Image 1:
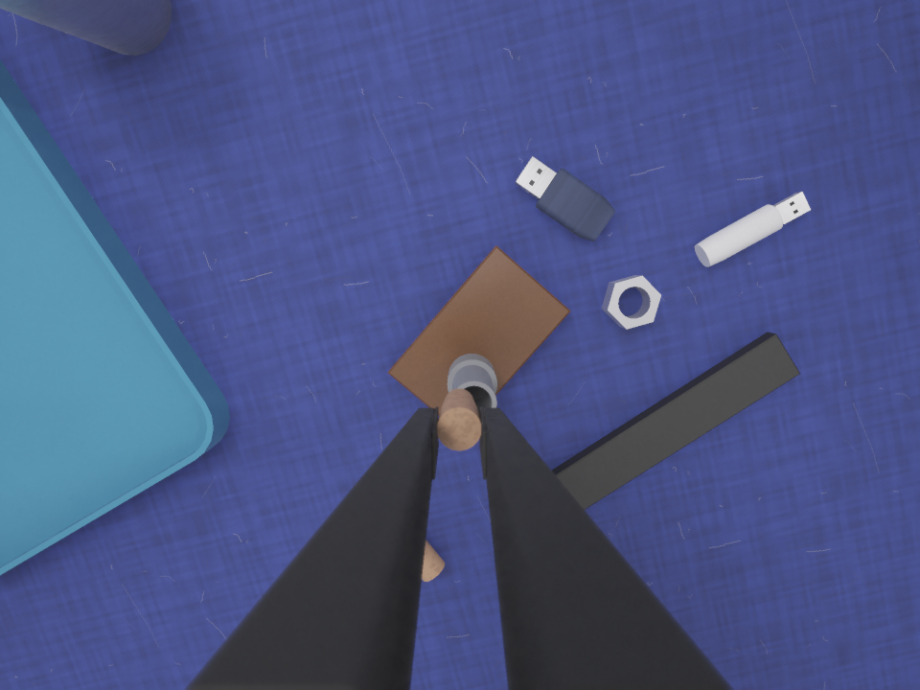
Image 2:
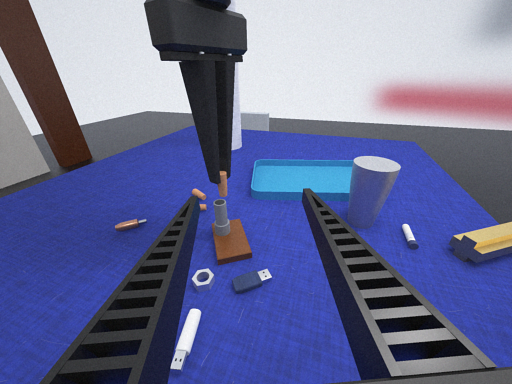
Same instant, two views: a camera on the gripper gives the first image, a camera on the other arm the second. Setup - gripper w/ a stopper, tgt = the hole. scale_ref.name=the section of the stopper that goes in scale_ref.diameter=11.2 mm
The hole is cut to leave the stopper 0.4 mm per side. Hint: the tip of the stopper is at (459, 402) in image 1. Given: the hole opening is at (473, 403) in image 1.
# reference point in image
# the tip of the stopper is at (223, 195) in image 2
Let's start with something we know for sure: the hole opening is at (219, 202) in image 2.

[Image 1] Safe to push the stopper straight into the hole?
Not yet. Move the stopper 4.8 mm to the right and 2.5 mm toward the bottom of the picture. Then slide it straight in.
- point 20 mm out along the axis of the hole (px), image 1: (475, 420)
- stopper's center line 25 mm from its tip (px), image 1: (459, 425)
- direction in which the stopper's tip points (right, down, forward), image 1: [0.00, -0.14, 0.99]
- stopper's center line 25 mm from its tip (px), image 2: (221, 176)
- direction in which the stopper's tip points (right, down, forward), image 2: [0.01, 0.87, 0.50]
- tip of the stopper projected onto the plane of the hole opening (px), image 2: (223, 201)
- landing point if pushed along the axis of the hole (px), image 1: (459, 396)
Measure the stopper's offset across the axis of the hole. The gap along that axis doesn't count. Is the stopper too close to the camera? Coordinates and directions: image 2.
No.
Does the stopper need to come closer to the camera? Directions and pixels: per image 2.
Yes.
